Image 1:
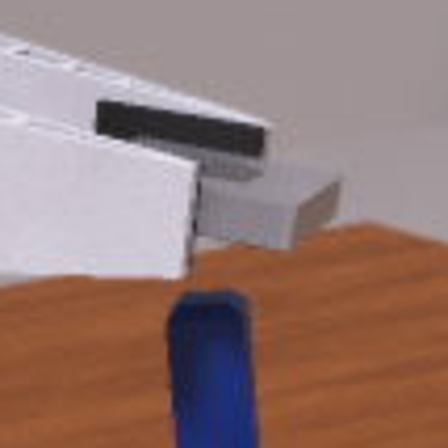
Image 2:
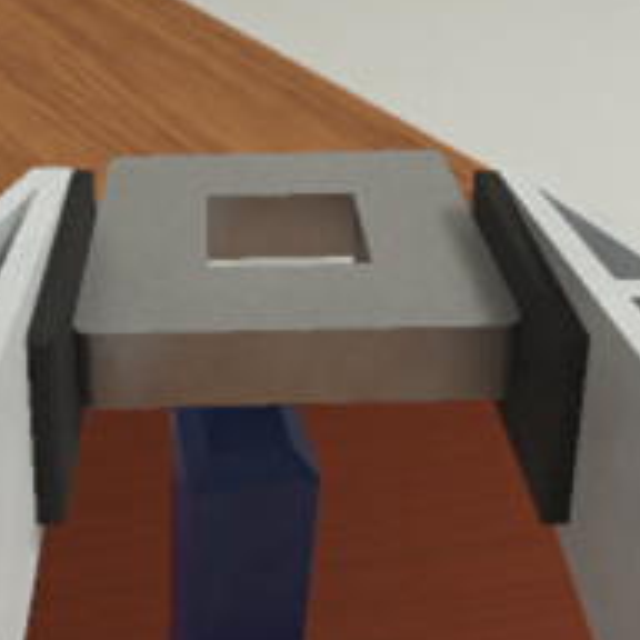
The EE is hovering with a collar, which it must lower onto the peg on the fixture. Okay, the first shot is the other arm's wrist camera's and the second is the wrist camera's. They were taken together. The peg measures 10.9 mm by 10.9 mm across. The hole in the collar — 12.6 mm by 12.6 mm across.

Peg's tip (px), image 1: (206, 296)
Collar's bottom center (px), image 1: (206, 213)
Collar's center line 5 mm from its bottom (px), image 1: (211, 177)
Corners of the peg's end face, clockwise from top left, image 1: (184, 292), (233, 289), (229, 301), (179, 304)
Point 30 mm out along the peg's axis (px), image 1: (189, 80)
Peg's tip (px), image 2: (243, 418)
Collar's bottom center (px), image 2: (284, 294)
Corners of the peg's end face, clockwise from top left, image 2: (196, 393), (273, 384), (292, 445), (210, 456)
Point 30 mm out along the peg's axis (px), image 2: (258, 125)
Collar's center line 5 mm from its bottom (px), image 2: (284, 239)
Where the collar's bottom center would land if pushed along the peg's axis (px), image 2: (277, 403)
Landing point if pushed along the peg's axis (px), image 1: (213, 301)
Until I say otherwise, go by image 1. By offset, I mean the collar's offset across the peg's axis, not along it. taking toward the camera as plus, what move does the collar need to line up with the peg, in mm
-3 mm
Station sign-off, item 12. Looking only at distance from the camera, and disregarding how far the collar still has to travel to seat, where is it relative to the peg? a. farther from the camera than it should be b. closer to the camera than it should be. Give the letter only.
b
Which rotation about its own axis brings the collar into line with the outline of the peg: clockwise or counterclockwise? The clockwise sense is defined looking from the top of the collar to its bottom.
Counterclockwise
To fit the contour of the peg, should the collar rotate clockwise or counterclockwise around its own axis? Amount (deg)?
10° counterclockwise
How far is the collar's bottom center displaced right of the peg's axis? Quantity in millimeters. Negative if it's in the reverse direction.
1
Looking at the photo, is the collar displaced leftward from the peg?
No
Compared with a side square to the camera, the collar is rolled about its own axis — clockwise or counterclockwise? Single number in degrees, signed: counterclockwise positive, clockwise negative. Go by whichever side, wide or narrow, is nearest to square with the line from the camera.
-14
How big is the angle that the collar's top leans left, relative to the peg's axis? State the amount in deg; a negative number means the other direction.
-12
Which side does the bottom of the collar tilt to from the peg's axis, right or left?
Left
